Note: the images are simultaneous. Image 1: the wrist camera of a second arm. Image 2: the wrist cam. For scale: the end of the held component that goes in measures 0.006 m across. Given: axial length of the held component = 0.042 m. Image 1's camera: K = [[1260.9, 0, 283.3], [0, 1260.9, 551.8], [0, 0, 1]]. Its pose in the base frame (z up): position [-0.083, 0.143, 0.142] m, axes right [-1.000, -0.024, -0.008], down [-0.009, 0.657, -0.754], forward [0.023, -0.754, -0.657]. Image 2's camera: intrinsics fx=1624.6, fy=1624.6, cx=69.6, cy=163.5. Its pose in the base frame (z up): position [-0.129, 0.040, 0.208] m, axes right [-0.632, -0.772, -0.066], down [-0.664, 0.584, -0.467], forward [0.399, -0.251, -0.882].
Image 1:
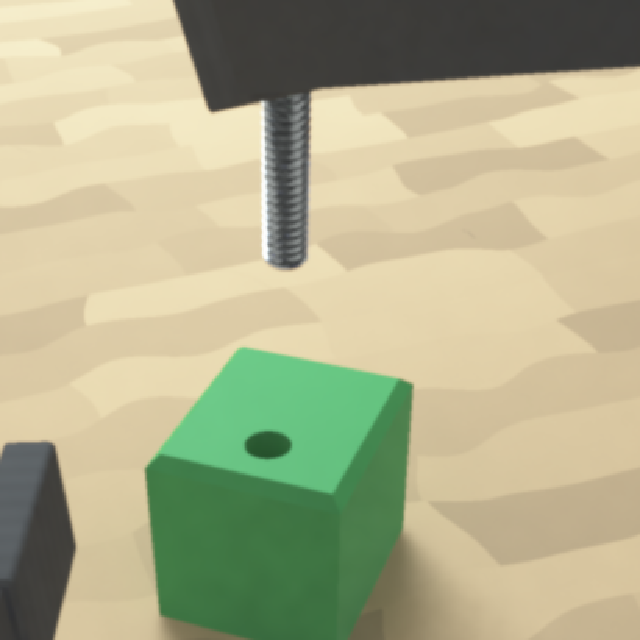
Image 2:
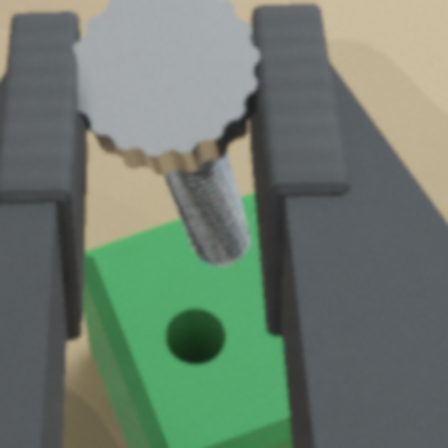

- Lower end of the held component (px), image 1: [285, 258]
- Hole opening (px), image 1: [267, 444]
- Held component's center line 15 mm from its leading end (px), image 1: [286, 158]
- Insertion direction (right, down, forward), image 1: [0.01, 0.75, 0.66]
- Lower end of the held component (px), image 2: [220, 239]
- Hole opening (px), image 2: [195, 336]
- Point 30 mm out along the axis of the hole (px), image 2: [196, 223]
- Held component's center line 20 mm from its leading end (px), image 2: [197, 169]
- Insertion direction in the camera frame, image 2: [0.07, 0.47, 0.88]
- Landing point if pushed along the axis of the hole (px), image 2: [216, 350]
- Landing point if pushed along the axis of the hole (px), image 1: [287, 442]
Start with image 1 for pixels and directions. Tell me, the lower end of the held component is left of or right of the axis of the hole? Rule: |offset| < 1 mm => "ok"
Right
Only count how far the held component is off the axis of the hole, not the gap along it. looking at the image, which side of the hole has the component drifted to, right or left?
right
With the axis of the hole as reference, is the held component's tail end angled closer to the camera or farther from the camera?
Closer
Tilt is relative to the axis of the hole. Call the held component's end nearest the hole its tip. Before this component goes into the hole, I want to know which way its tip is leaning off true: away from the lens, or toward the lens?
Away from the lens
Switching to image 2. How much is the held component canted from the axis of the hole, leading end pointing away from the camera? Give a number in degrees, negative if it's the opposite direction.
7
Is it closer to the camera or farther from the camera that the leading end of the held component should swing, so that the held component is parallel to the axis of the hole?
Closer
